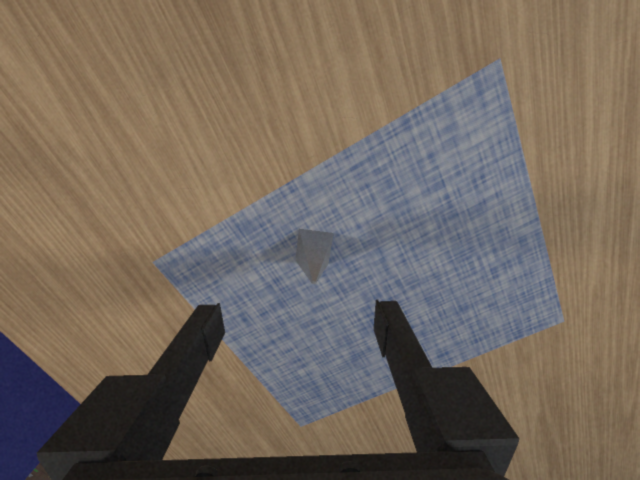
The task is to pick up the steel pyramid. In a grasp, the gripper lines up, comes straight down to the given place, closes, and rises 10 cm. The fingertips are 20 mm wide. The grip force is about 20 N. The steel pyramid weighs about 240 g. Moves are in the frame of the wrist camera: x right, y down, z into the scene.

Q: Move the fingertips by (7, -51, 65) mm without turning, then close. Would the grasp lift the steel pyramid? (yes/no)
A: no

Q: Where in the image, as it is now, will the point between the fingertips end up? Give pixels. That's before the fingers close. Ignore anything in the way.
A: (314, 227)
